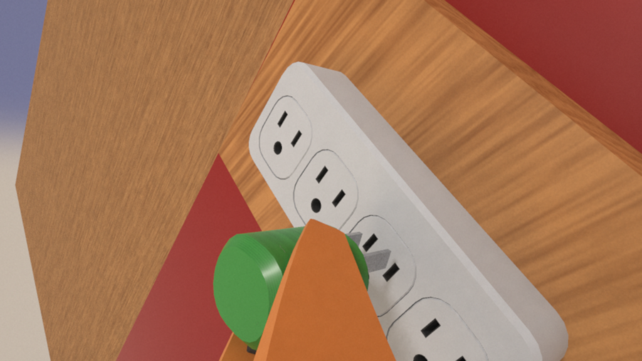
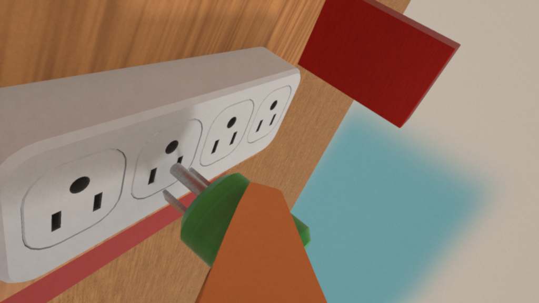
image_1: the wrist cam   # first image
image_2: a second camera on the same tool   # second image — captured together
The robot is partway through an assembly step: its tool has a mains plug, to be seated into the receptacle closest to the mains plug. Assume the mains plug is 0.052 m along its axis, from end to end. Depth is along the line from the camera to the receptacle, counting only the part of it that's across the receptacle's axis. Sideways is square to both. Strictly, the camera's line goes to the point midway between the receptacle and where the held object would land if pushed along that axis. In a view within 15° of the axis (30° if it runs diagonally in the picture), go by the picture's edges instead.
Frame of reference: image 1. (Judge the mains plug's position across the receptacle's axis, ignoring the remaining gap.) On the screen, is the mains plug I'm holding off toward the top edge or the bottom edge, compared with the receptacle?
top
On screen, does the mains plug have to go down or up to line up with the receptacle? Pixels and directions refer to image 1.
Down
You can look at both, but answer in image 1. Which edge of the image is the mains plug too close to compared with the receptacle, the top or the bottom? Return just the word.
top
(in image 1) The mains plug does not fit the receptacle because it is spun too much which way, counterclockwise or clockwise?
counterclockwise
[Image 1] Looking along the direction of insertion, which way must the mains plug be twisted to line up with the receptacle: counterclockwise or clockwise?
clockwise
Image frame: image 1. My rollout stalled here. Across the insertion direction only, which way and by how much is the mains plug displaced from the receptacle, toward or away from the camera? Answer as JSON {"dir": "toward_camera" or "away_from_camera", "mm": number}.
{"dir": "toward_camera", "mm": 3}
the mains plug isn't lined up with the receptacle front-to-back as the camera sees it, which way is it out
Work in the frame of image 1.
forward, toward the camera
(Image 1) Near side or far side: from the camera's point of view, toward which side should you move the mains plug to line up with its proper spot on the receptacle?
Far side
